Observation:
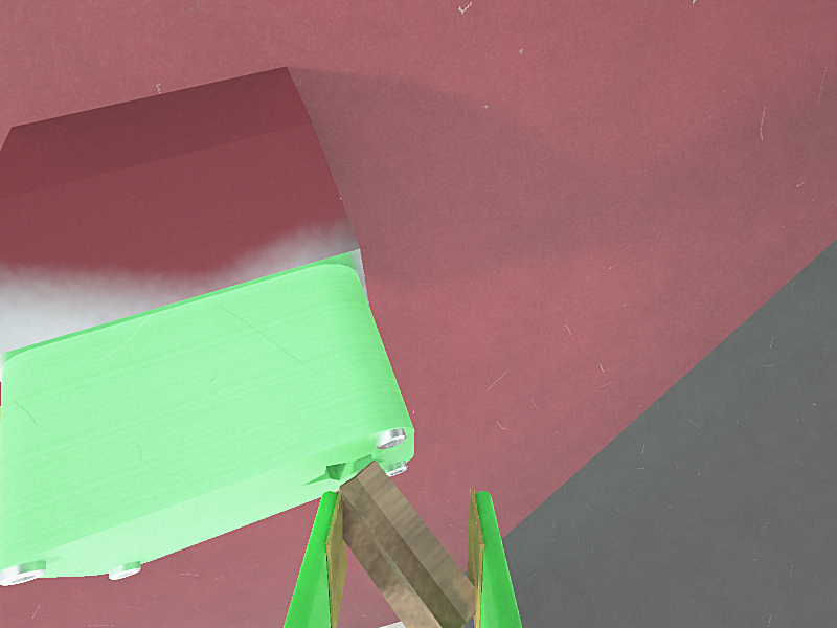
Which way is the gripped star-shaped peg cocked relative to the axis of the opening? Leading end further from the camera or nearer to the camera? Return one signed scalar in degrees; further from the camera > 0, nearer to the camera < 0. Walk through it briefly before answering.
If it were straight, the gripped star-shaped peg would be seen about 80° from end-on
It's seen about 82° from end-on
Its rear end leans 82 - 80 = 2° further from the camera, so its leading end points nearer to the camera
Final answer: -2
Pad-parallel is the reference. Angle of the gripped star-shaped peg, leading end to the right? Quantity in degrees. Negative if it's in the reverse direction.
-40
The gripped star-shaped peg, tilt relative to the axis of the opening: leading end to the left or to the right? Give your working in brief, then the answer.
Leading end at (351, 482)
30 mm back along its center line: (436, 594)
If it were straight, that would be at (393, 624)
The difference has a component of 50.3 px to the right
At about 4.84 px/mm, that's 50.3 / 4.84 = 10.4 mm
Its rear end leans asin(10.4 / 30) = 20° that way, so its leading end points to the left
Final answer: left
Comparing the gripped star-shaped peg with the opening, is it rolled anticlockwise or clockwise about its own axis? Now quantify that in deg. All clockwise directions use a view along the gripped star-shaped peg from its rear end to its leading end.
0 deg
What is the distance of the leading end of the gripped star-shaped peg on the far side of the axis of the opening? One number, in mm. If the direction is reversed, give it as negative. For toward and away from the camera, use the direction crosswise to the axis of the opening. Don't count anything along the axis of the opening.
3.6
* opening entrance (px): (347, 468)
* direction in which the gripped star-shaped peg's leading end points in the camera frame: [-0.65, -0.70, 0.32]
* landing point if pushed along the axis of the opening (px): (348, 471)
